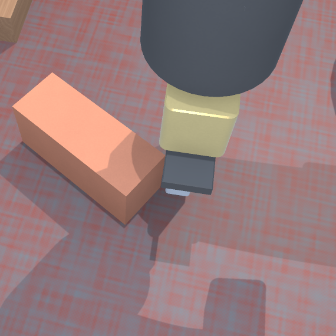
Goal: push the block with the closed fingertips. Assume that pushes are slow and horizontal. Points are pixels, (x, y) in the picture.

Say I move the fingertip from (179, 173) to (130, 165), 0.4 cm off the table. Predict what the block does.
It slides, and turns clockwise by about 5° (seen from above).
